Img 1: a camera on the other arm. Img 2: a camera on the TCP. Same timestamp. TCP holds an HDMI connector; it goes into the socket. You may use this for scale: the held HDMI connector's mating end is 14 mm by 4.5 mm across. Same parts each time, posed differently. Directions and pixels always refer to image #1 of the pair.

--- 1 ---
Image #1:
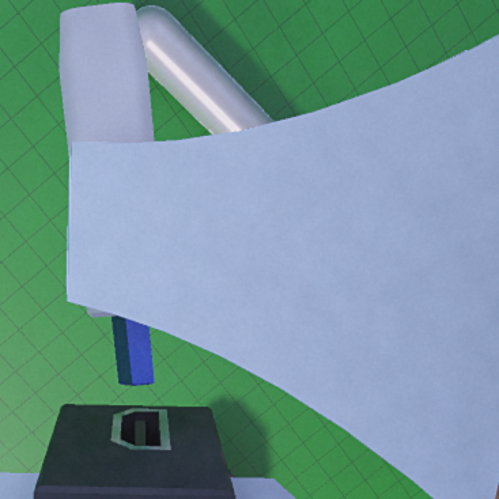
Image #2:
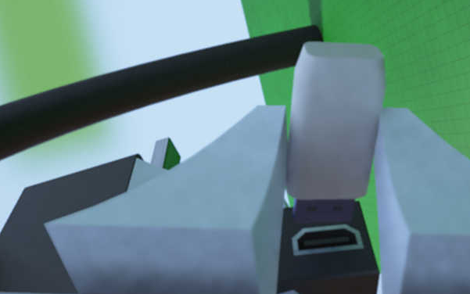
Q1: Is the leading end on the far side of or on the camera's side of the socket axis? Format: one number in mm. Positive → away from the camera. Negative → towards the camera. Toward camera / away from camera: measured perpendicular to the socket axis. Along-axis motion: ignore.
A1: -1.5
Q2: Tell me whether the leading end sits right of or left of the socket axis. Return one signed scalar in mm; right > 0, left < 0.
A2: -0.6
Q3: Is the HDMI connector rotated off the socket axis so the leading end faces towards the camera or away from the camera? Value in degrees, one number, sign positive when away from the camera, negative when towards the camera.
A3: -6
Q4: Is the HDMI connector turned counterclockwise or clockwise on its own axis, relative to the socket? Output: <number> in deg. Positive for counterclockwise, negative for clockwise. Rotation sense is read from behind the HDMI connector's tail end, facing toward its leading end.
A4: 0
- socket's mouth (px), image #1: (140, 427)
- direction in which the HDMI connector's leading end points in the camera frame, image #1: [0.11, 0.98, 0.19]

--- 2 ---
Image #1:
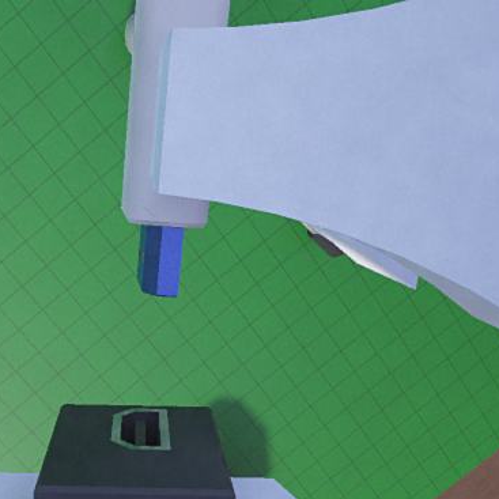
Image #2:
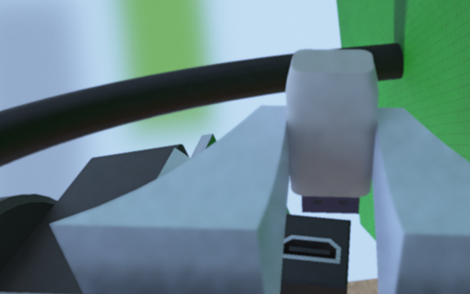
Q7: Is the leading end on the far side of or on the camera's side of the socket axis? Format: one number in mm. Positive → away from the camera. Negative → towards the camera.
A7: 5.3
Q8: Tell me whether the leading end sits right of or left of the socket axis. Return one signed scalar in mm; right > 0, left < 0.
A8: 1.6
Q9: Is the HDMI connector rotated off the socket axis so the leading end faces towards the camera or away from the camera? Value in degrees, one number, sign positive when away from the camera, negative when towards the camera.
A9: 1
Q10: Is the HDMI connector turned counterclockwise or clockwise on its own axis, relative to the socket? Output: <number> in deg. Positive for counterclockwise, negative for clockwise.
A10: 4
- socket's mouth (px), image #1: (140, 427)
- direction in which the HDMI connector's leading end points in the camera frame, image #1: [-0.07, 0.95, 0.31]

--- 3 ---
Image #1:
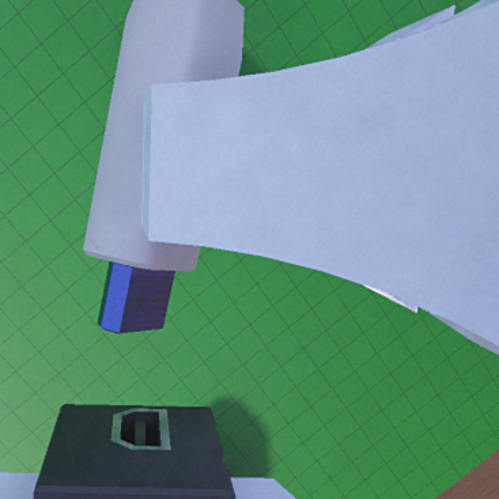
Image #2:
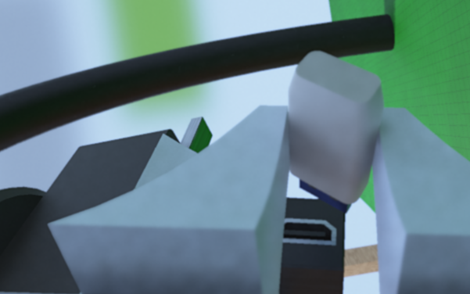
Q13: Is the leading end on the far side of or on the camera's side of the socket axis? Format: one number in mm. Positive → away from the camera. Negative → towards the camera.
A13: 5.8
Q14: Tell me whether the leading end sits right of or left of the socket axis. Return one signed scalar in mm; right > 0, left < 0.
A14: -2.0
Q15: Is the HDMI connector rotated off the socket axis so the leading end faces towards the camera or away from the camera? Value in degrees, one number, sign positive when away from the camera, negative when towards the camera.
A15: -3
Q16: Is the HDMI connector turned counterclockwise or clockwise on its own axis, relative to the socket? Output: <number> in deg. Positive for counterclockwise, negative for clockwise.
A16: -27
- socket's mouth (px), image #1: (140, 427)
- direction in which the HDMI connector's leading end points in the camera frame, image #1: [-0.20, 0.95, 0.24]

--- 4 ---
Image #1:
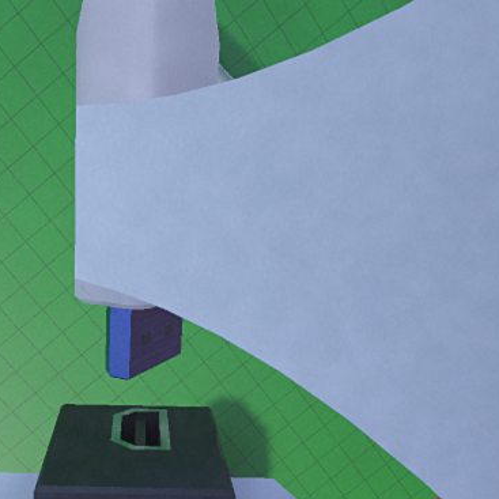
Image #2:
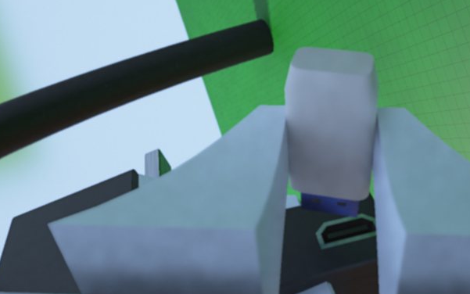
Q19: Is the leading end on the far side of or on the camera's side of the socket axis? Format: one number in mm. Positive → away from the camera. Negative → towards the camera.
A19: -5.3
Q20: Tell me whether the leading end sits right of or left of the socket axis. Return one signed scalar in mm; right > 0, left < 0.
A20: -0.2
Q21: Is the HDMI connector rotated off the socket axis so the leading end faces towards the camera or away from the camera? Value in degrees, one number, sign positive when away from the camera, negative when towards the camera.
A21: 2
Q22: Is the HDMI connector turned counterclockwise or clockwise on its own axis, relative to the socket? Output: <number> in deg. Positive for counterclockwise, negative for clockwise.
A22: -28
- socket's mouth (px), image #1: (140, 427)
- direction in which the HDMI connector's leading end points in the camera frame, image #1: [-0.03, 0.94, 0.33]

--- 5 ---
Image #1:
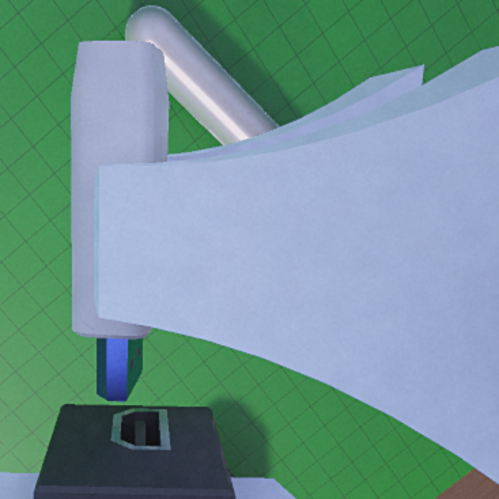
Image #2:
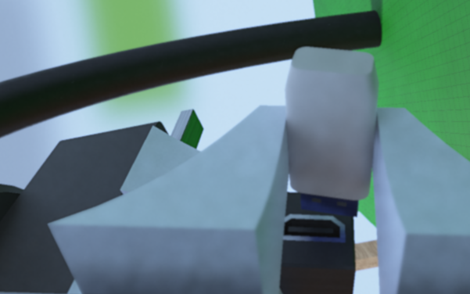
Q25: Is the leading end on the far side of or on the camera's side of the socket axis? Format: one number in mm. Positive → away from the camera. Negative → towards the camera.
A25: 4.7
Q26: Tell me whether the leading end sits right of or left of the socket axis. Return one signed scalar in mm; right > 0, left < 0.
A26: -3.0
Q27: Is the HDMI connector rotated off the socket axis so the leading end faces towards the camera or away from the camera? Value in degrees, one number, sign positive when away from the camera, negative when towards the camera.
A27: 1
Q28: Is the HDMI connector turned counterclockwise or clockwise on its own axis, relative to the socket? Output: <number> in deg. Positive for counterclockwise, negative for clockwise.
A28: -8
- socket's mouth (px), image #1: (140, 427)
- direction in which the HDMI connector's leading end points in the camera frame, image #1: [-0.01, 0.95, 0.32]

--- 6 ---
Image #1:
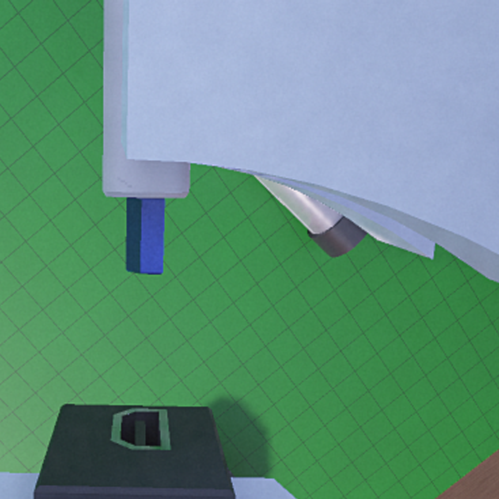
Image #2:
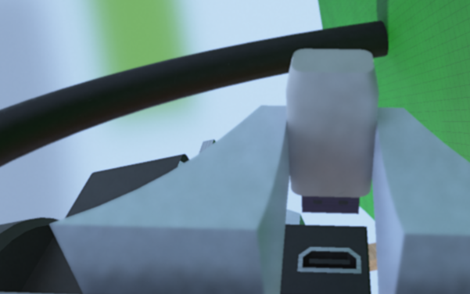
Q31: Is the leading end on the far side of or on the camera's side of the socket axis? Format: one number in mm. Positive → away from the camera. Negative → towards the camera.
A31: 0.0
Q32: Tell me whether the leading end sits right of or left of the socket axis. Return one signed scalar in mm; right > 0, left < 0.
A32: 0.0
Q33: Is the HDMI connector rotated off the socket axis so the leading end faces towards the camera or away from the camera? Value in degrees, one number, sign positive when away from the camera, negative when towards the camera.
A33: 0
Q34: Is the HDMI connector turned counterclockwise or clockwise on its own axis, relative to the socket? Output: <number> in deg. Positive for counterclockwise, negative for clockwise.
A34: 0
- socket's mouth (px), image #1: (140, 427)
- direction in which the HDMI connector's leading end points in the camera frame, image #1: [-0.01, 0.95, 0.30]
